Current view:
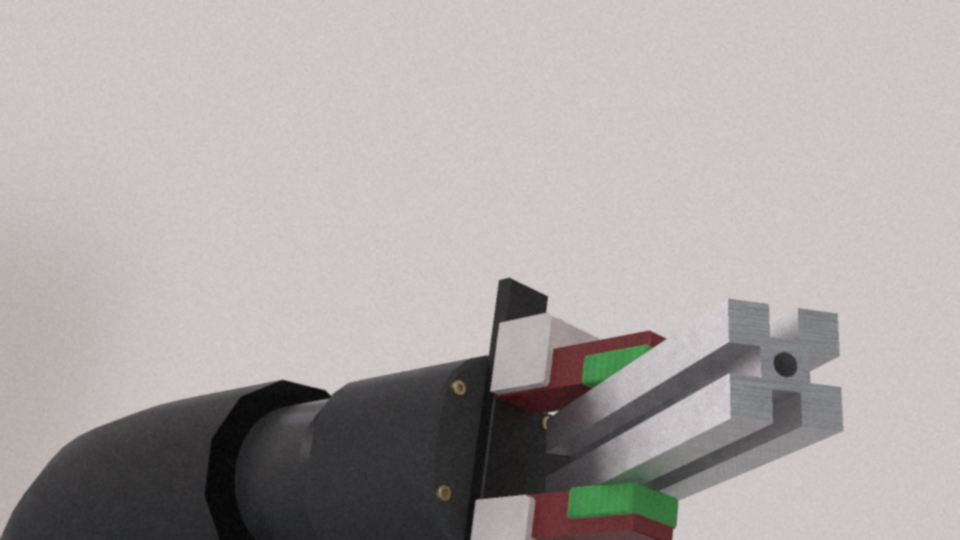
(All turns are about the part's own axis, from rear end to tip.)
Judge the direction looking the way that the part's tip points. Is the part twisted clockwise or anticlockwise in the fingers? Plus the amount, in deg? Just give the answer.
5.7° clockwise
